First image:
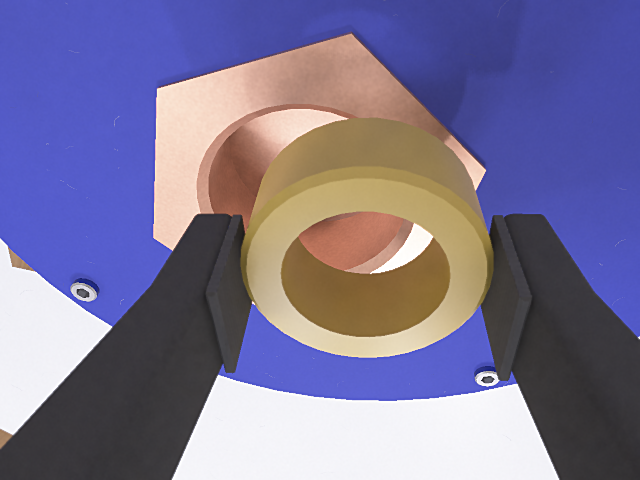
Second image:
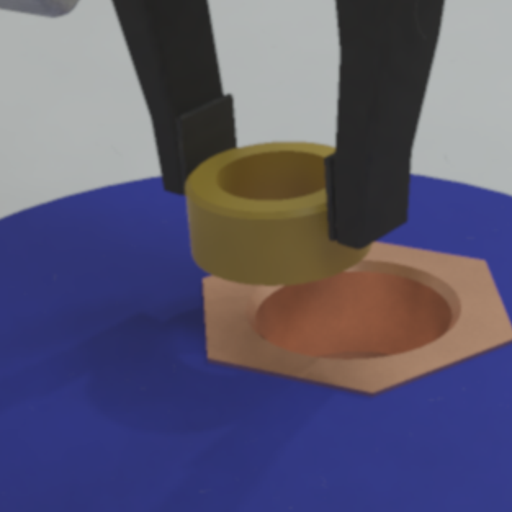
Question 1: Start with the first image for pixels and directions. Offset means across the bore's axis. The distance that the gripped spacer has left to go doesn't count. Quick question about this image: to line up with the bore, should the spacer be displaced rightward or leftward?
It should be displaced leftward.
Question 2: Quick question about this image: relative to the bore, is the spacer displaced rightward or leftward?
It's displaced rightward.
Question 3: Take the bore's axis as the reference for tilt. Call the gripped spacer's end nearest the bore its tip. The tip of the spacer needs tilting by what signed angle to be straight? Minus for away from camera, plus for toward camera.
+2°
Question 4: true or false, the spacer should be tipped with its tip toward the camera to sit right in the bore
true
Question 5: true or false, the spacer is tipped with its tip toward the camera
false
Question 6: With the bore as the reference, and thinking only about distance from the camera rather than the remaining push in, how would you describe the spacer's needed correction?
Further from the camera
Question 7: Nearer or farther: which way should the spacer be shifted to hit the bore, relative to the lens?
Farther
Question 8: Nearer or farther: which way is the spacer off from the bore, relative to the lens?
Nearer
